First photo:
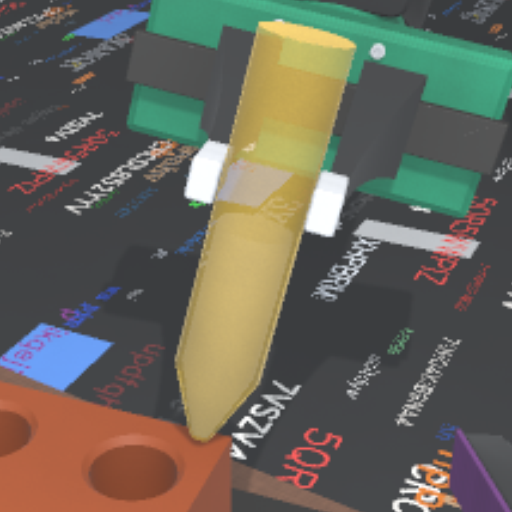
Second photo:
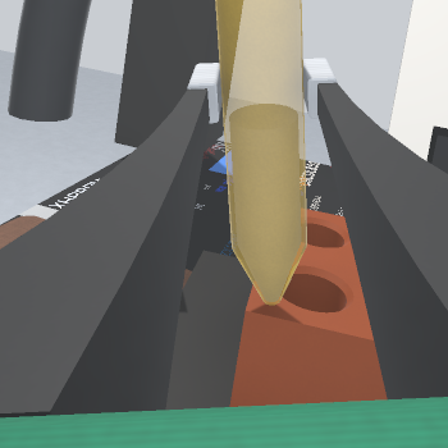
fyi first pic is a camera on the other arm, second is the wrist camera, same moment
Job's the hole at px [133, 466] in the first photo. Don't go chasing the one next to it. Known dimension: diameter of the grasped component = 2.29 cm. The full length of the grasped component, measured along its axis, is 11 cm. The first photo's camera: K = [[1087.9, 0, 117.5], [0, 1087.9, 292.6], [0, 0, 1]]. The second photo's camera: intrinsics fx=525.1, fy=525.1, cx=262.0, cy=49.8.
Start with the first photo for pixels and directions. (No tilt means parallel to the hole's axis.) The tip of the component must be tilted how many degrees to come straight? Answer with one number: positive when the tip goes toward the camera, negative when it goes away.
-6°
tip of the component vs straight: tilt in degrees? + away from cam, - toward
-6°
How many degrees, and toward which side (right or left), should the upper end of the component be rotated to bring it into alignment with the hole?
13° to the left
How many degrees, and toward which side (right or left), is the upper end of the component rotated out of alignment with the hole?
13° to the right
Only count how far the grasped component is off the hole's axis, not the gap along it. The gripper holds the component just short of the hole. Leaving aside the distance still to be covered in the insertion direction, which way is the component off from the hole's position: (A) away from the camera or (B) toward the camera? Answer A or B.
A
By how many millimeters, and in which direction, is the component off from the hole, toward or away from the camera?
10 mm away from the camera
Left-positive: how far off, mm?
-18 mm
